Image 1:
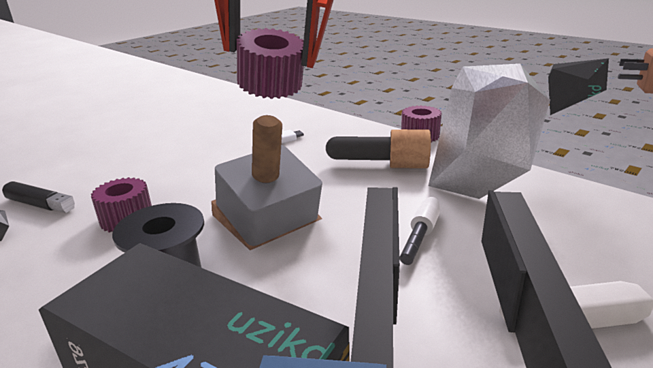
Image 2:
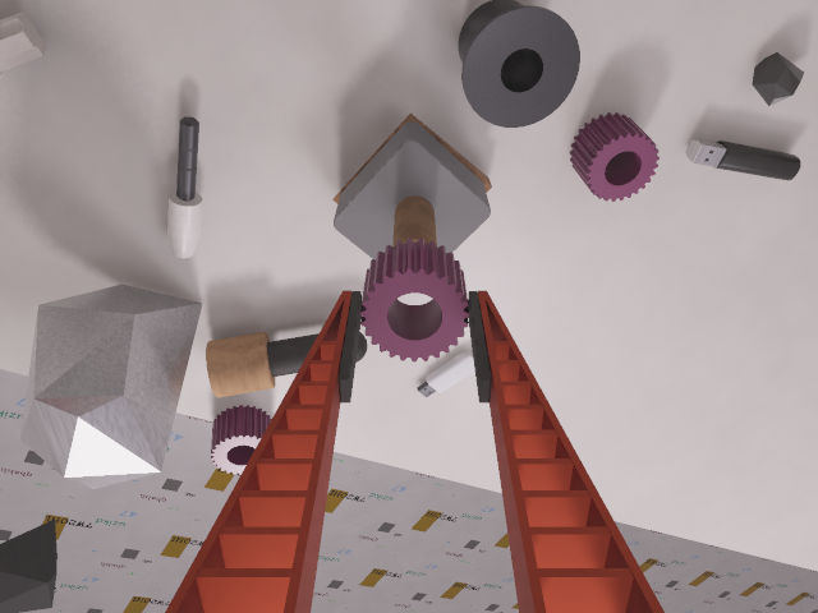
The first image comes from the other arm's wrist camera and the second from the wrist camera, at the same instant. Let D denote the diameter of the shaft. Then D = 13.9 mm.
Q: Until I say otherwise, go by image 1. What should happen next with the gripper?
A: It's lined up and straight, so slide it straight on.
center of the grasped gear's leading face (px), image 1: [269, 82]
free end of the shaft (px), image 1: [267, 120]
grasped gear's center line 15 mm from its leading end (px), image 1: [271, 50]
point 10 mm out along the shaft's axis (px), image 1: [268, 101]
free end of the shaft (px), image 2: [414, 253]
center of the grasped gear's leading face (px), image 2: [414, 283]
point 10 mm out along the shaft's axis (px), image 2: [415, 268]
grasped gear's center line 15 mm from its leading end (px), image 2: [414, 310]
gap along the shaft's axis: 19.7 mm
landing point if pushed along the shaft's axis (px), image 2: [414, 253]
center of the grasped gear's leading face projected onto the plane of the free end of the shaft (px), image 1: [267, 120]
